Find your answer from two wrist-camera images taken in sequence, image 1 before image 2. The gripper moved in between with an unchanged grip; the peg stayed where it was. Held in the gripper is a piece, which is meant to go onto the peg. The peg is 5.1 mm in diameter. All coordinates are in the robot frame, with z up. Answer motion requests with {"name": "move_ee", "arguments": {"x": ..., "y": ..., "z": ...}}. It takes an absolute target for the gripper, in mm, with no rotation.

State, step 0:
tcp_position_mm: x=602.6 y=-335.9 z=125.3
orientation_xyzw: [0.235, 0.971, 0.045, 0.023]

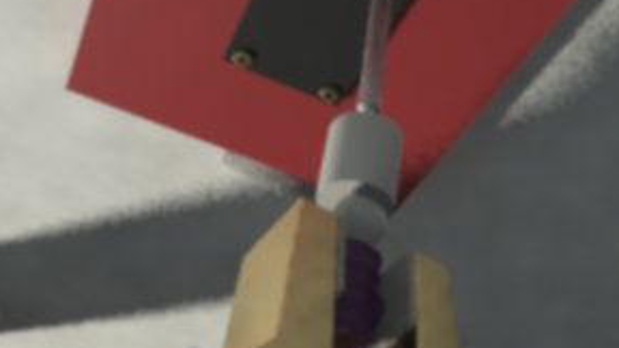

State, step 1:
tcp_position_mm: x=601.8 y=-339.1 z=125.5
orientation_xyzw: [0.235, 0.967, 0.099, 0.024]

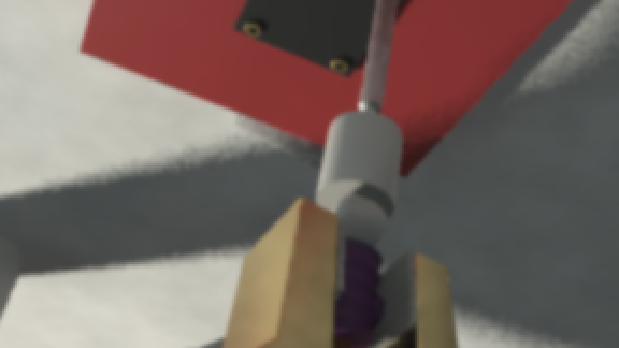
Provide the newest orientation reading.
[0.235, 0.967, 0.099, 0.024]
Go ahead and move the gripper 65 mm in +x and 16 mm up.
{"name": "move_ee", "arguments": {"x": 666.8, "y": -339.1, "z": 141.5}}
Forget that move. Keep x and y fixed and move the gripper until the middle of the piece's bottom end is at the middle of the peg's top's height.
{"name": "move_ee", "arguments": {"x": 601.8, "y": -339.1, "z": 119.1}}
